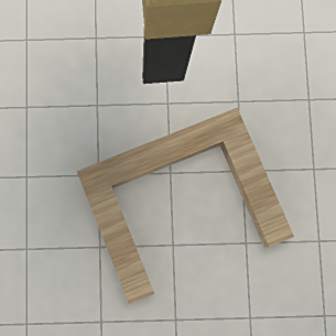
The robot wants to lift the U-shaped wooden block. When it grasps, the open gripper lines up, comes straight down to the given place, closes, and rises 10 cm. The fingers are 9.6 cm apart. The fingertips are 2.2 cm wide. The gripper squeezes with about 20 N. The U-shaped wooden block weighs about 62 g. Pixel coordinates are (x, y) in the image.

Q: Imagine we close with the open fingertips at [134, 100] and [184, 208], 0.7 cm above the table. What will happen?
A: It's held firmly, and lifts cleanly.
